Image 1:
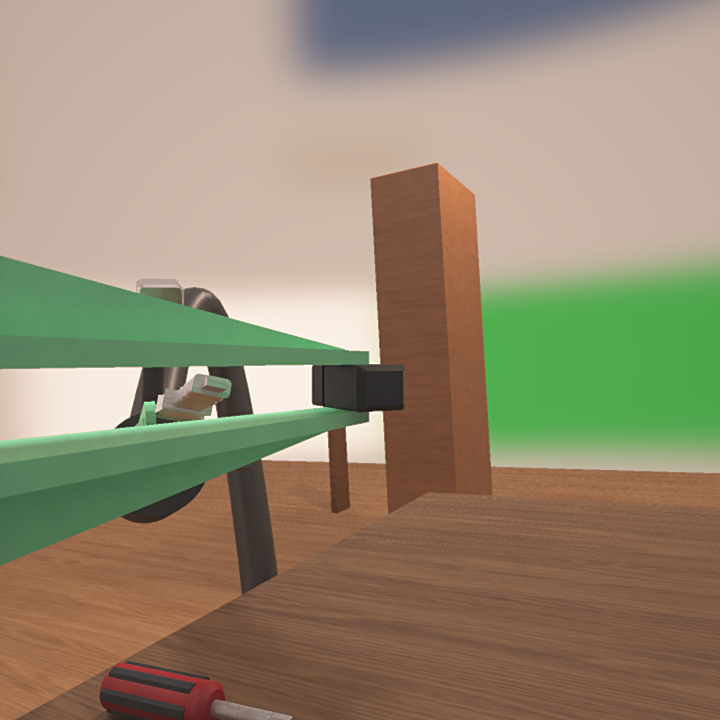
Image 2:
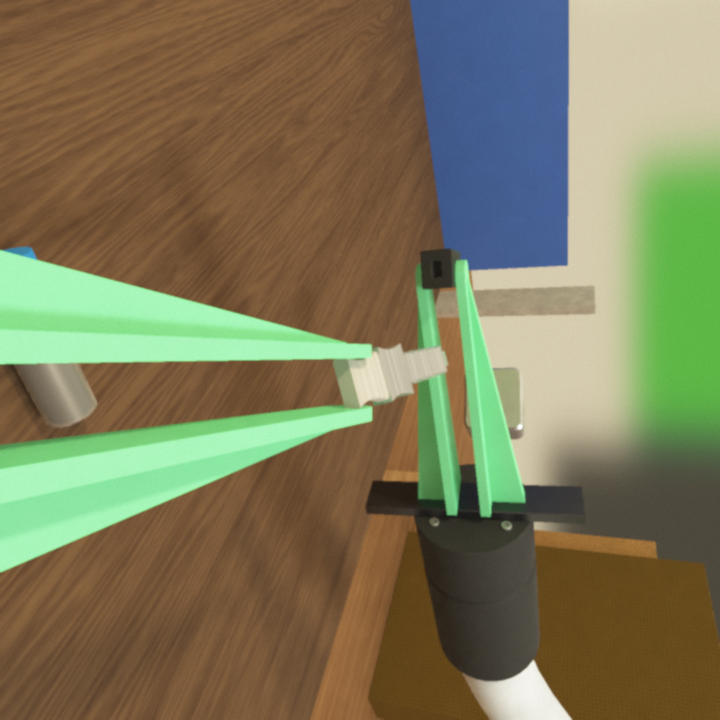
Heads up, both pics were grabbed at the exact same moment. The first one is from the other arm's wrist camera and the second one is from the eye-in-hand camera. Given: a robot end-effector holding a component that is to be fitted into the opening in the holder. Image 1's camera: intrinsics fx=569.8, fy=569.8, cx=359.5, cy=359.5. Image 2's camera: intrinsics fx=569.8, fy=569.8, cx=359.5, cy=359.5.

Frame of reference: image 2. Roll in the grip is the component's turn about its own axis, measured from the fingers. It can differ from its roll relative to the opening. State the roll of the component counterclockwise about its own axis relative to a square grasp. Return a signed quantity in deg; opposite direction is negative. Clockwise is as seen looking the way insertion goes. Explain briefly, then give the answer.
Across its leading end, its midline runs from (440, 351) to (444, 366)
Square in the fingers, that would run from (442, 351) to (443, 366)
So it's rolled about 14° counterclockwise
=> +14
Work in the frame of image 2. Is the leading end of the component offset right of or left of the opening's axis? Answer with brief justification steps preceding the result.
Leading end at (442, 358), opening at (436, 269)
Gap along the axis ≈ 4.0 mm
Pushed straight in, it lands at (444, 357)
Its miss has a component of 9.5 px right
Scale that way ≈ 2.75 px/mm
Offset = 9.5 / 2.75 = 3.5 mm
=> right
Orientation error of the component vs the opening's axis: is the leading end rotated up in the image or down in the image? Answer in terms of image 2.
down
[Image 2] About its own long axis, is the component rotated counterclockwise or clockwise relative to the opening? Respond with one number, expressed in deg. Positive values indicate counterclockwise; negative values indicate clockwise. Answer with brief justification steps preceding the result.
Across its leading end, its midline runs from (440, 351) to (444, 366)
Matched to the opening, that would run from (442, 351) to (443, 366)
So it's rolled about 14° counterclockwise
=> +14
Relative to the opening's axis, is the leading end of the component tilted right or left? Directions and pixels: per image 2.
right
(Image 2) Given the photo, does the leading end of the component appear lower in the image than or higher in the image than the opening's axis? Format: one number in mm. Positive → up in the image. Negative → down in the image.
-31.9
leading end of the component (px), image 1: (217, 382)
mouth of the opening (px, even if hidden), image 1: (333, 384)
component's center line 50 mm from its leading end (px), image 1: (181, 407)
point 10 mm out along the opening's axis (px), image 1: (317, 382)
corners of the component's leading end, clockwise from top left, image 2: (437, 352), (444, 350), (448, 365), (441, 367)
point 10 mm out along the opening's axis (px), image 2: (432, 268)
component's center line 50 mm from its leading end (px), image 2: (380, 375)
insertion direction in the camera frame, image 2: [0.29, -0.13, 0.95]
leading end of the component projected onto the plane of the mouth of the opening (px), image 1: (221, 382)
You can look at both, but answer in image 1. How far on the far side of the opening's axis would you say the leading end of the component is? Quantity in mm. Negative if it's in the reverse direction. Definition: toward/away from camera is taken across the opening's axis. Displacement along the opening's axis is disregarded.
-32.0
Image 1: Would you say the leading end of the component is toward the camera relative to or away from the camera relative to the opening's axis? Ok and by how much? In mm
toward, 32.0 mm
